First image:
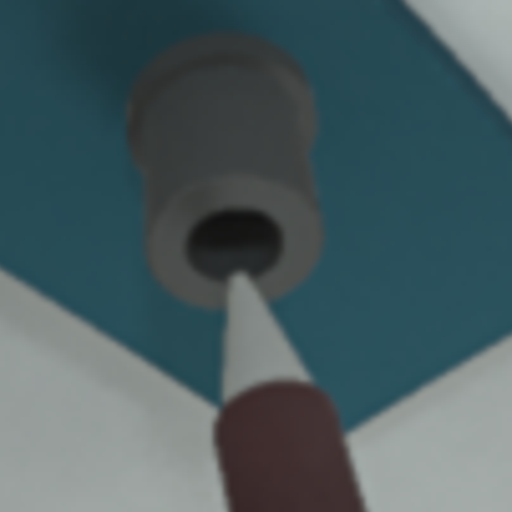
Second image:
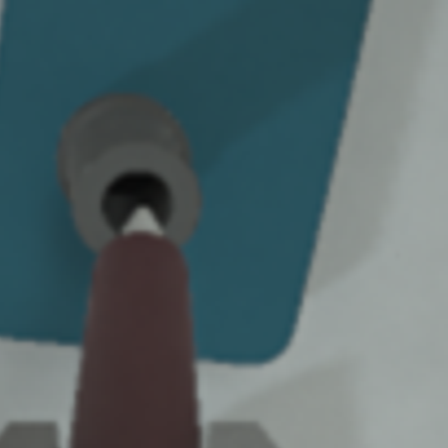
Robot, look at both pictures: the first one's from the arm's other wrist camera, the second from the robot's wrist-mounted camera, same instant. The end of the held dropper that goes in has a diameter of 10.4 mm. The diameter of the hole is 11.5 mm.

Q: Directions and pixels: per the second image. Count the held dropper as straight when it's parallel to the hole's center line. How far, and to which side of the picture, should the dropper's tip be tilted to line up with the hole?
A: 6° to the left
